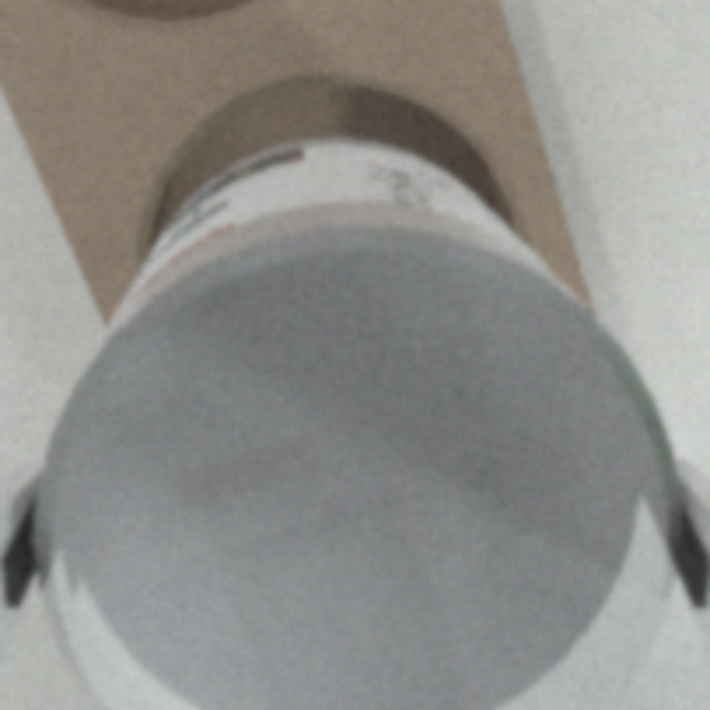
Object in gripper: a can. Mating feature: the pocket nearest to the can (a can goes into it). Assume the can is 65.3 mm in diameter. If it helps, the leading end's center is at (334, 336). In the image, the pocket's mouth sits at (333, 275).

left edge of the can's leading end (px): (149, 338)
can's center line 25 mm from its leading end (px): (339, 375)
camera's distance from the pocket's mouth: 25.3 cm
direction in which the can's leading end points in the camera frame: [-0.05, -0.28, 0.96]
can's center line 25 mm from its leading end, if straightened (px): (334, 385)
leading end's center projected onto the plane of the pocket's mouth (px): (335, 288)
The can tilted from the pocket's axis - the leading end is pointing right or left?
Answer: left
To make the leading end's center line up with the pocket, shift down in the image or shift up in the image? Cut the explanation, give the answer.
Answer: up
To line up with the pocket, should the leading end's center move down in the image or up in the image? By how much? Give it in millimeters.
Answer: 3 mm up
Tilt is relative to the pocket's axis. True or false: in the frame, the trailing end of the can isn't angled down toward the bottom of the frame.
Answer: True
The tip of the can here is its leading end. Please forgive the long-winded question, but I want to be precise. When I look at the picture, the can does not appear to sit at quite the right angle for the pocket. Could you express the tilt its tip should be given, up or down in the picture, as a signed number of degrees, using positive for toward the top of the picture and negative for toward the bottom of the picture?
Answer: +4°
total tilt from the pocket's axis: 4°
